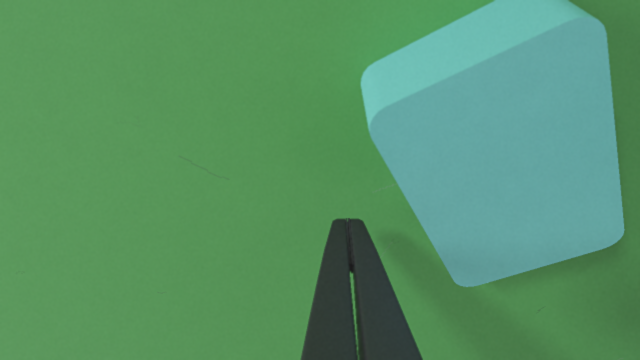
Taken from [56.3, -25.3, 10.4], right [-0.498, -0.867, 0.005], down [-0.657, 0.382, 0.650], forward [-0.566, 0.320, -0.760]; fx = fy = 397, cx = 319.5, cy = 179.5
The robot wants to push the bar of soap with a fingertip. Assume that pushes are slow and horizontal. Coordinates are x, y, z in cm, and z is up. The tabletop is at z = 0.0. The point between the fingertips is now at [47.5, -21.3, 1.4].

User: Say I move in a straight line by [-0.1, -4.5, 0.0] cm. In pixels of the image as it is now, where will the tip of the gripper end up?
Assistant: [483, 171]

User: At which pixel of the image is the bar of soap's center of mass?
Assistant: [495, 162]

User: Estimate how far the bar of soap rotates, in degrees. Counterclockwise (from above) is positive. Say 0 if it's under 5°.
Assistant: 0
